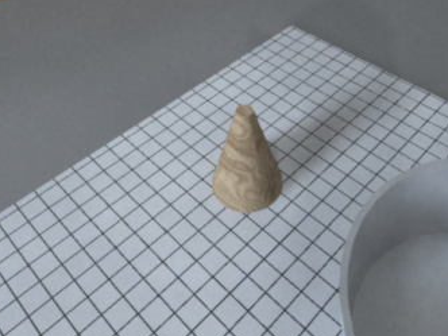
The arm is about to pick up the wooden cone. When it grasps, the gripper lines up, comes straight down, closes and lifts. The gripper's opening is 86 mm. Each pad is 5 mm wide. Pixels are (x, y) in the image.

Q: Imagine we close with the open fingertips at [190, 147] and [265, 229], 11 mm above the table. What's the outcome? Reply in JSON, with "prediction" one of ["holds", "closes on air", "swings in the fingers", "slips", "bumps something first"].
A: {"prediction": "slips"}
